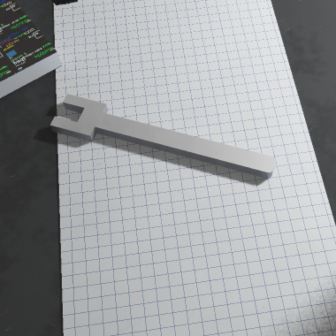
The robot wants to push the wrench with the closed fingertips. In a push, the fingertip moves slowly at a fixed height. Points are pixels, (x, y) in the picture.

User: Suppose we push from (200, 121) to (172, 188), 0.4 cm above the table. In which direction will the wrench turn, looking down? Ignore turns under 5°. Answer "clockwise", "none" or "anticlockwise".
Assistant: clockwise
